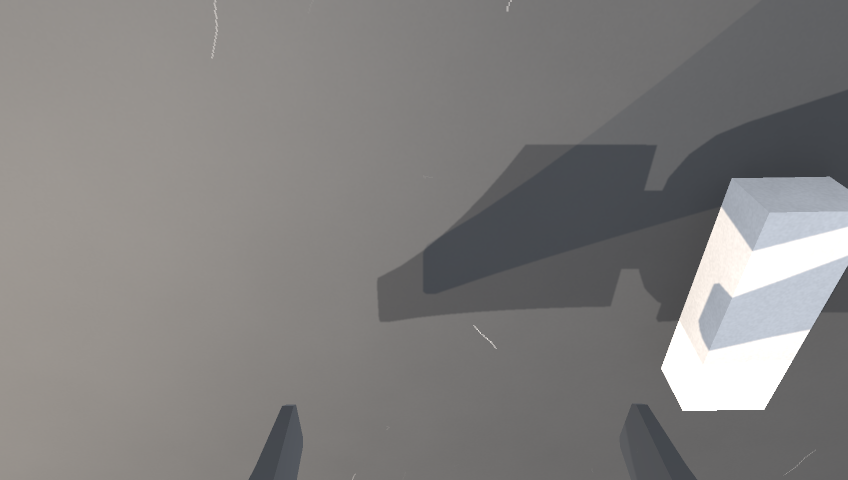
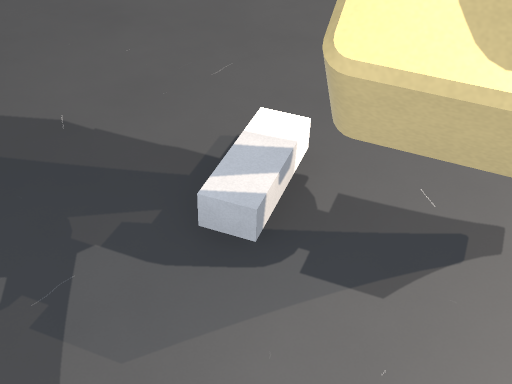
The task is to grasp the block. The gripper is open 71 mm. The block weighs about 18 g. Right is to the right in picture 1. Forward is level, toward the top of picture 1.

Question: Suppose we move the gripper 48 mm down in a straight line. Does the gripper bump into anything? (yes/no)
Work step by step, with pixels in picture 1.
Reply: Path of the gripper's tip: [463, 421] to [451, 280]
Height above the table: 32 mm to -16 mm
After 32 mm, a finger hits the table at [596, 302].
Answer: yes
